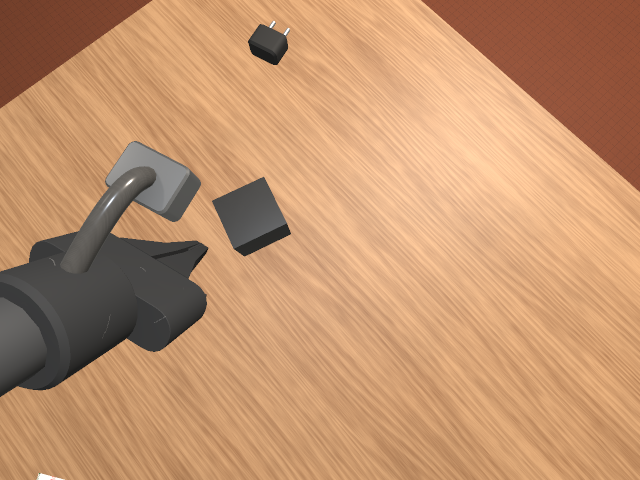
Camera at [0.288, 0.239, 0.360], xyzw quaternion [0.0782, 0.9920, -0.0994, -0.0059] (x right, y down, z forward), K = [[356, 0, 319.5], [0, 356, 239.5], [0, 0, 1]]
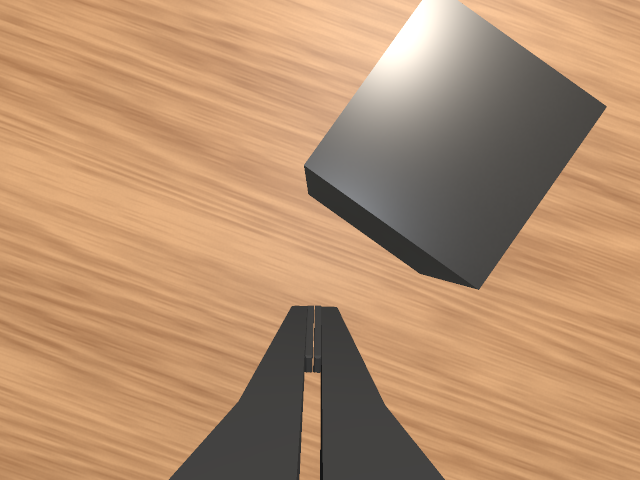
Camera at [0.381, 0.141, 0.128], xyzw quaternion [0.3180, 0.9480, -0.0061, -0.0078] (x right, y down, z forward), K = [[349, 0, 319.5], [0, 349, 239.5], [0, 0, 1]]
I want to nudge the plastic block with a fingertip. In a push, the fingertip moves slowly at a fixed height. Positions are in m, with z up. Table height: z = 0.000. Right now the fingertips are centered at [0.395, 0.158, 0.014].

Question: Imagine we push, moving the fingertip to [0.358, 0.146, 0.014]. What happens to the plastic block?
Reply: It slides along with almost no turn.

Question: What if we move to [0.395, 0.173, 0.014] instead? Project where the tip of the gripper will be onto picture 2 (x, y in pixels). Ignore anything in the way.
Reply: [341, 348]

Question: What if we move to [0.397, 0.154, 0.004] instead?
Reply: [302, 301]
